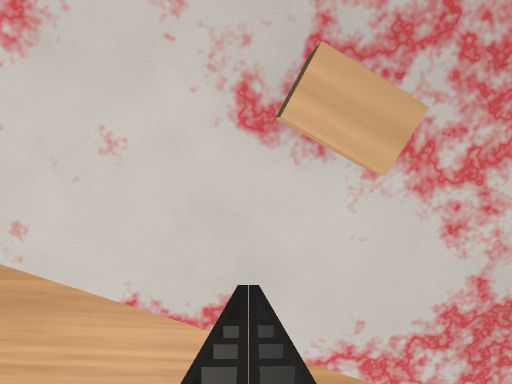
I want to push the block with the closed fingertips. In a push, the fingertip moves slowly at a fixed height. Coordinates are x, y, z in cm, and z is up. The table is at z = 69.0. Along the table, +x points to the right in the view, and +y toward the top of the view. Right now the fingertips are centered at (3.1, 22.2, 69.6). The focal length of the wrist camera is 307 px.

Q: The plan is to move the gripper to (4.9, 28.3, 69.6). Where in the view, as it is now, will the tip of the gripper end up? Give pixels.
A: (305, 116)

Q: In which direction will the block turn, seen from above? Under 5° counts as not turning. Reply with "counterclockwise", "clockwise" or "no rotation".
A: clockwise
